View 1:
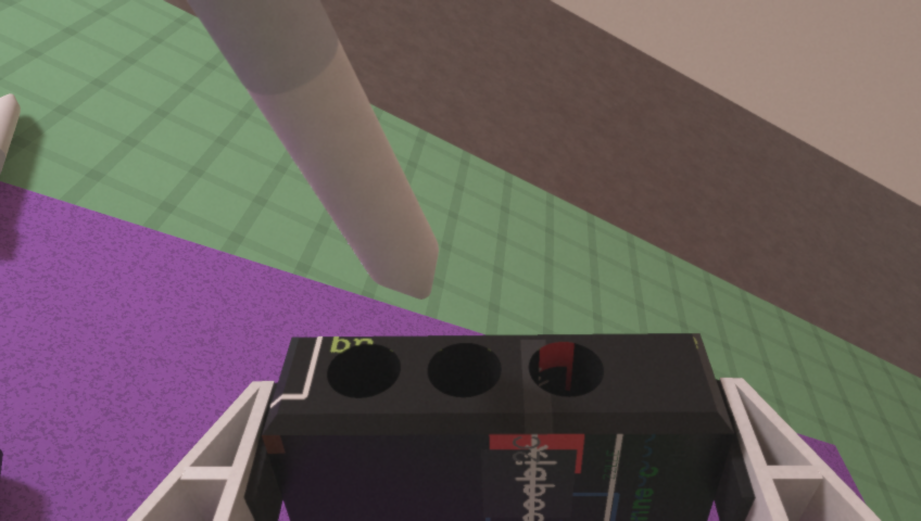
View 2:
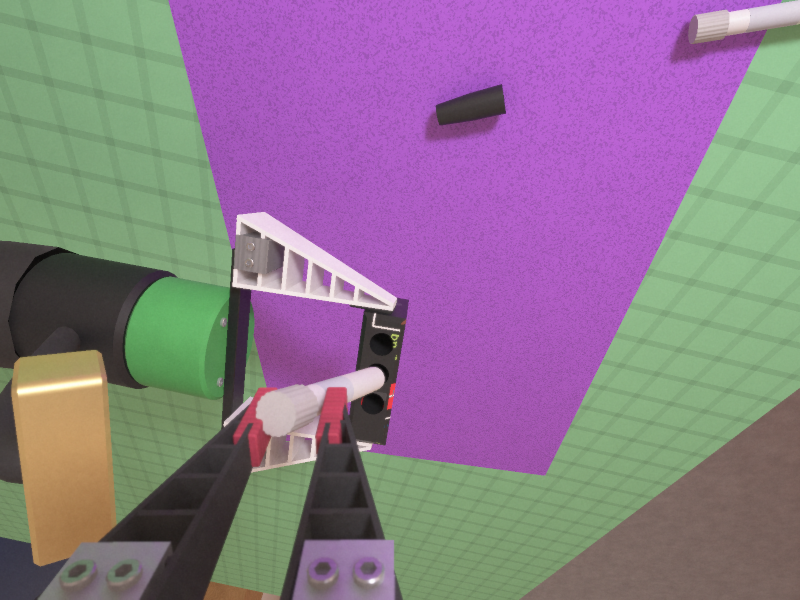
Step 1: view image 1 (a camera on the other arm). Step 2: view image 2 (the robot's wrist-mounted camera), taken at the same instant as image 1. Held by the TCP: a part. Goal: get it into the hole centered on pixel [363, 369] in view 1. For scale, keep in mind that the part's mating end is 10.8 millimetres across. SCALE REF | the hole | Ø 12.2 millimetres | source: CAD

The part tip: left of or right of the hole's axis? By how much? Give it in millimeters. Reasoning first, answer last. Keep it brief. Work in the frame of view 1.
Leading end at (422, 291), hole at (363, 369)
Gap along the axis ≈ 14.9 mm
Pushed straight in, it lands at (429, 359)
Its miss has a component of 66.0 px right
Scale that way ≈ 6.08 px/mm
Offset = 66.0 / 6.08 = 10.9 mm
Answer: Right, 10.9 mm

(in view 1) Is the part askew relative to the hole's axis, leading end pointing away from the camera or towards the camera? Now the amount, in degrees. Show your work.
If it were straight, the part would be seen about 50° from end-on
It's seen about 37° from end-on
Its tail end leans 50 - 37 = 13° towards the camera, so its leading end points away from the camera
Answer: Away, 13°

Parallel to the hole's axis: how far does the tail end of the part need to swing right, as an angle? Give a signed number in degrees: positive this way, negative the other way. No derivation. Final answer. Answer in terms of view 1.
+15

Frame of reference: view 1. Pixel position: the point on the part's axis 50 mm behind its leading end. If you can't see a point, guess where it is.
(270, 25)

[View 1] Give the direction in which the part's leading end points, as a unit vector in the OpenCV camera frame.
[0.26, 0.56, 0.79]

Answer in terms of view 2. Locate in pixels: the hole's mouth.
(381, 344)

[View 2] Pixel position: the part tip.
(380, 376)

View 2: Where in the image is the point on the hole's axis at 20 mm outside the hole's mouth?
(378, 358)

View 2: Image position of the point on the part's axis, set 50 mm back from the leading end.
(336, 391)

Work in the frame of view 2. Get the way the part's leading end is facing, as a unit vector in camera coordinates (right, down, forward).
[0.31, 0.01, 0.95]

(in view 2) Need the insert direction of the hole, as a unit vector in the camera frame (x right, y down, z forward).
[0.06, -0.26, 0.96]

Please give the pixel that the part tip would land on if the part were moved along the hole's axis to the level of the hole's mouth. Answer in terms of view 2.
(382, 364)
